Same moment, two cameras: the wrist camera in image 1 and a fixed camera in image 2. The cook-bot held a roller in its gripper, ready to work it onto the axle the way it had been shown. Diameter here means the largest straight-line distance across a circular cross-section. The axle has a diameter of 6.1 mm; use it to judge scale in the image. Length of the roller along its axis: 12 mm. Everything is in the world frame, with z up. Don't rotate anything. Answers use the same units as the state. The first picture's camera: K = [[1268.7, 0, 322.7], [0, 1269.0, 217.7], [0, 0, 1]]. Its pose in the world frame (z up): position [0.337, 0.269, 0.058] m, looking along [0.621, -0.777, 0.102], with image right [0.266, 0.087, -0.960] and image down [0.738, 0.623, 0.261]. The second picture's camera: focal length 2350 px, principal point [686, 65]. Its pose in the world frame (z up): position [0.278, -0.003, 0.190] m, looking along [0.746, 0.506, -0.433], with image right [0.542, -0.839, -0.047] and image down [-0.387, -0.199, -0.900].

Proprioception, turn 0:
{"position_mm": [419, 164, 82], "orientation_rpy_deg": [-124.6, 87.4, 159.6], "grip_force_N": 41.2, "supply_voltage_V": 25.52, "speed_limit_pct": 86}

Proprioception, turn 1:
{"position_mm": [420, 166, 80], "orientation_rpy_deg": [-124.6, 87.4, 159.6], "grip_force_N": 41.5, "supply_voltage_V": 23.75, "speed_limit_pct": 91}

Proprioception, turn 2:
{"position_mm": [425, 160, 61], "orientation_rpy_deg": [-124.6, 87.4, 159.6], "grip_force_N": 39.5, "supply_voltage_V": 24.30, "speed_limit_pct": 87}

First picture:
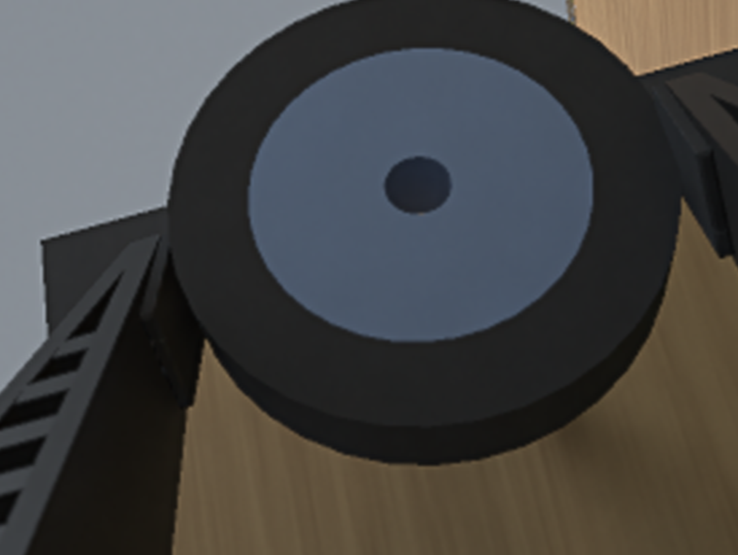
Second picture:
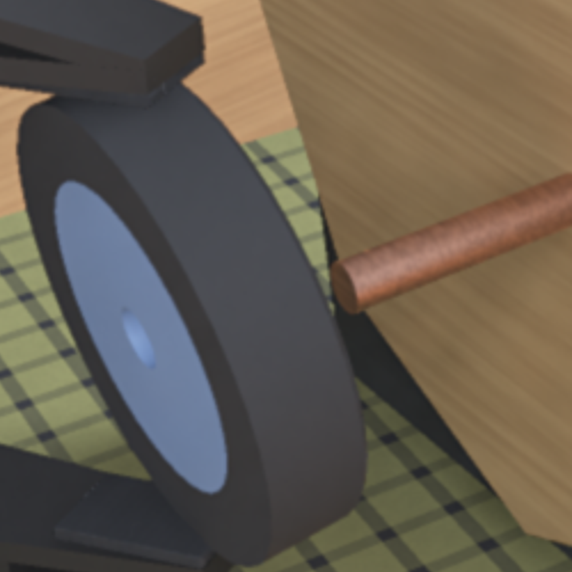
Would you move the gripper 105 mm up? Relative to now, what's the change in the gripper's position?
[0, 0, 105]
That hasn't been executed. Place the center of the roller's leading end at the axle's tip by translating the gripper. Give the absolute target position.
[436, 155, 57]
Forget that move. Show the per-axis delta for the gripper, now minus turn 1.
[5, -6, -19]
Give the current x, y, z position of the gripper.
[425, 160, 61]
